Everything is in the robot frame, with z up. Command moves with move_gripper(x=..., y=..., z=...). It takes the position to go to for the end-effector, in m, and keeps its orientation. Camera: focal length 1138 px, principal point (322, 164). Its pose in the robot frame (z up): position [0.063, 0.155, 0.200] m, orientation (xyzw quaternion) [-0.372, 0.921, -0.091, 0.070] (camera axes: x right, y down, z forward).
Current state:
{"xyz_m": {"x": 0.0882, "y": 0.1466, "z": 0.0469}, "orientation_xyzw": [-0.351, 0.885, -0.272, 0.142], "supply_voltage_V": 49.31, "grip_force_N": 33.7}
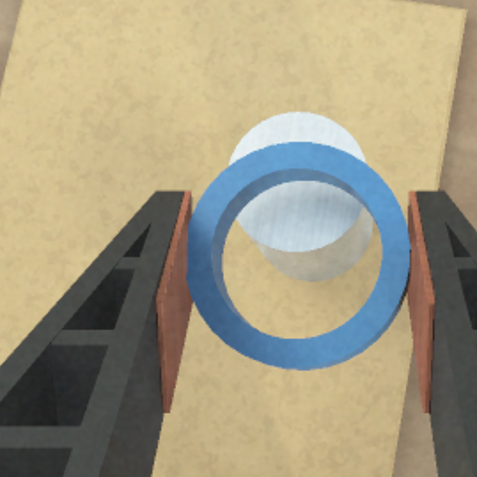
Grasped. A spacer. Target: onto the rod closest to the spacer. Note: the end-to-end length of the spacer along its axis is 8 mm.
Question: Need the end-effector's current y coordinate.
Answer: 0.1466 m
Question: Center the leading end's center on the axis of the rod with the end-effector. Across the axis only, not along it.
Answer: move_gripper(x=0.0985, y=0.1385, z=0.0469)
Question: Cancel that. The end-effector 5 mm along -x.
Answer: move_gripper(x=0.0832, y=0.1466, z=0.0469)
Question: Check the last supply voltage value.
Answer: 49.31 V
